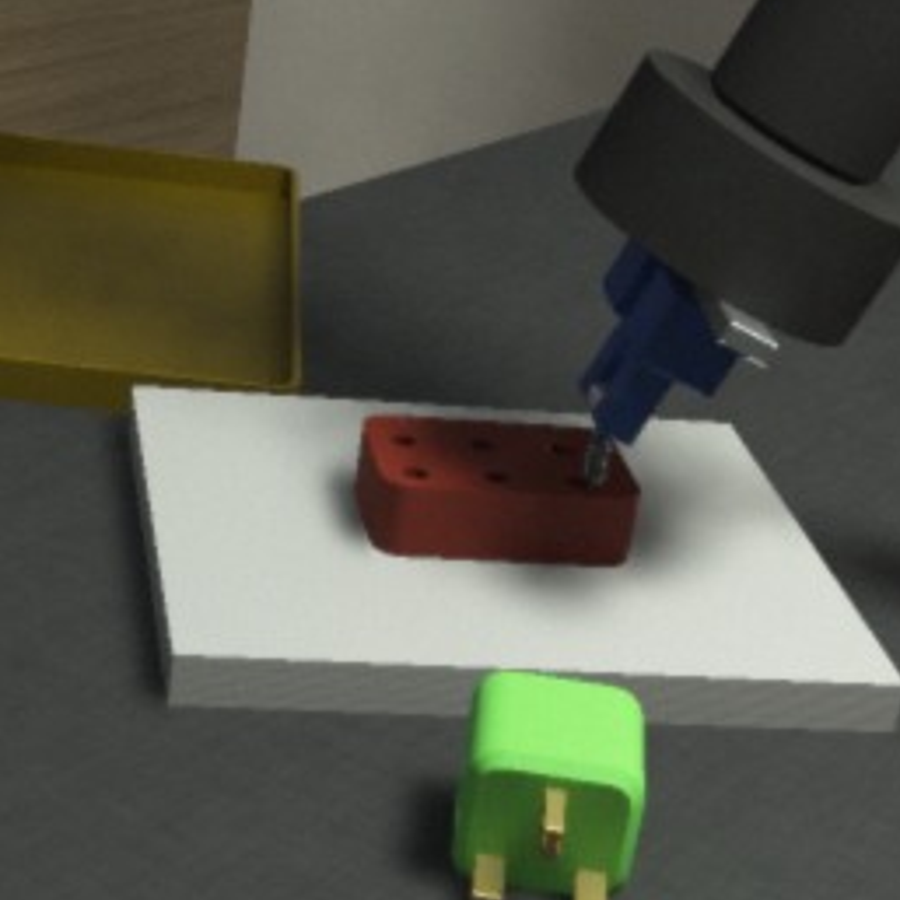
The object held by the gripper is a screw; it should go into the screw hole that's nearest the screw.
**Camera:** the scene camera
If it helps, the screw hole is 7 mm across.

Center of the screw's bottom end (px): (594, 477)
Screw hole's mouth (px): (577, 482)
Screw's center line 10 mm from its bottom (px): (600, 443)
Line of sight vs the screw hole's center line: 66°
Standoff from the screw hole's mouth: 2.1 mm
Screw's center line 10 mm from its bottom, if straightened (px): (600, 443)
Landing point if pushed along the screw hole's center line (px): (592, 484)
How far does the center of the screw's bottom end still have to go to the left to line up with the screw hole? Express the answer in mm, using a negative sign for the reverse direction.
+4.0
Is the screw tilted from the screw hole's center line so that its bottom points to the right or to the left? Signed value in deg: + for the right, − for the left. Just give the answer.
0
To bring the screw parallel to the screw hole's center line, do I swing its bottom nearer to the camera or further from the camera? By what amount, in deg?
Unclear from this view: probably between 13° nearer and 27° further. I'd look again from closer, or from another side.
